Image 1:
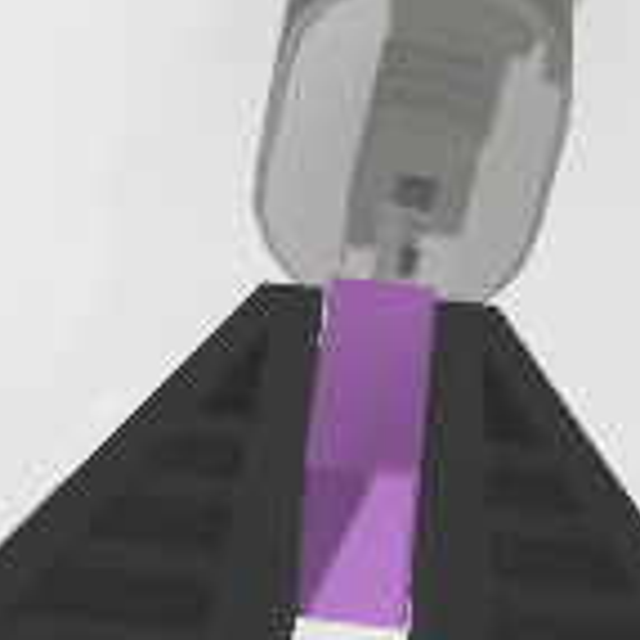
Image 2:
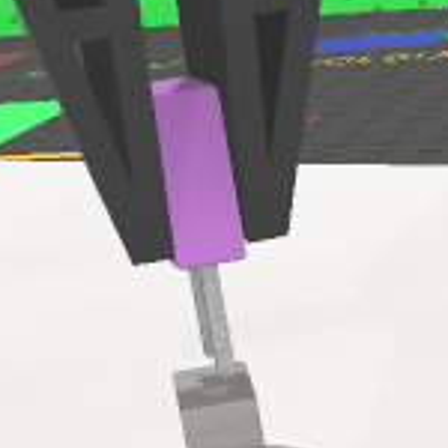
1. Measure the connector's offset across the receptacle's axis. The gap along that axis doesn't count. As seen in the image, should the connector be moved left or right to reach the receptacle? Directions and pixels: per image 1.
Right

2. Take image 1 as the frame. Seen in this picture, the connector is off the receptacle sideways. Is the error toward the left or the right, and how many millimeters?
Toward the left, 1.0 mm

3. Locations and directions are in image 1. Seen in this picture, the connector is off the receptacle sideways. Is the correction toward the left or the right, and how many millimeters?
Toward the right, 1.0 mm

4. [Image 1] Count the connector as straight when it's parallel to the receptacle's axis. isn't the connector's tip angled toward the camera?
yes

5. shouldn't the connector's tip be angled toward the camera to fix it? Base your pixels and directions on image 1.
no

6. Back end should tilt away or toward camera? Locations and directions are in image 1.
toward

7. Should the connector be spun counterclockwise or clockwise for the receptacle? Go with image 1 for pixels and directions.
Clockwise

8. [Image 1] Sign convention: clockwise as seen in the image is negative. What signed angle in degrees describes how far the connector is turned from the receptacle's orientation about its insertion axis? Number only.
8
